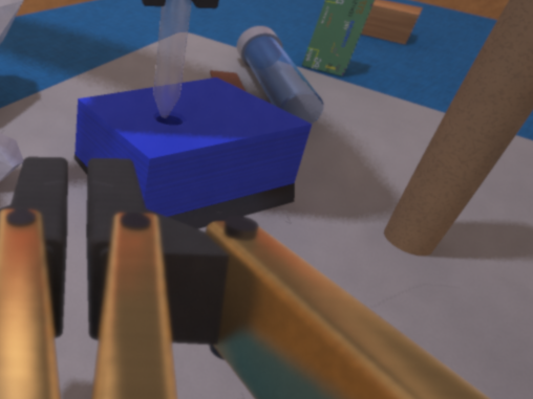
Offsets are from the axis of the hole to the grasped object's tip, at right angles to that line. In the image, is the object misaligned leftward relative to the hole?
Yes
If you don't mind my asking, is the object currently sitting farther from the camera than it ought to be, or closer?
closer
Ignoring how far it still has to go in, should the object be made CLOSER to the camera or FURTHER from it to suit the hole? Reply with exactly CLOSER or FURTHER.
FURTHER
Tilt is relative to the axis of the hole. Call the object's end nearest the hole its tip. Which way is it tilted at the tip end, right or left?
right
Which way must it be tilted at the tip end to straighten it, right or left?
left
